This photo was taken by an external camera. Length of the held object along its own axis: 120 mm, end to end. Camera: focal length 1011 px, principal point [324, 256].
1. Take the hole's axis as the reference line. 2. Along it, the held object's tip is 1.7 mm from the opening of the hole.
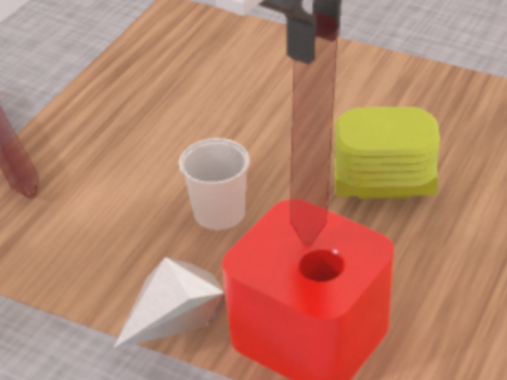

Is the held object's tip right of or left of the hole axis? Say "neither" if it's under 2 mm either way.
Left
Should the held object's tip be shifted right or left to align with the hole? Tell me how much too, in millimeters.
Right, 6.5 mm
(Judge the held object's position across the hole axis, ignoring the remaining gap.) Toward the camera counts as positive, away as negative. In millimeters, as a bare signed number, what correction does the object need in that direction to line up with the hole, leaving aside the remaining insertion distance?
12.2
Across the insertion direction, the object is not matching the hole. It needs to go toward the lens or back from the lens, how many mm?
Toward the lens, 12.2 mm.
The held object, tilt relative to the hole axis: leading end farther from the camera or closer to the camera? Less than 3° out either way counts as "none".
none
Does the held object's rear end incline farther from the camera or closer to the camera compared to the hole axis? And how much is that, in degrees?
Farther, 1°
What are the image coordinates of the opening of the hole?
[321, 264]
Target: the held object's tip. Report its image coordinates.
[307, 243]
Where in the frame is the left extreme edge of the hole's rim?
[298, 264]
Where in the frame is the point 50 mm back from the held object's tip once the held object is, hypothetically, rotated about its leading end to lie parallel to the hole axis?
[305, 164]
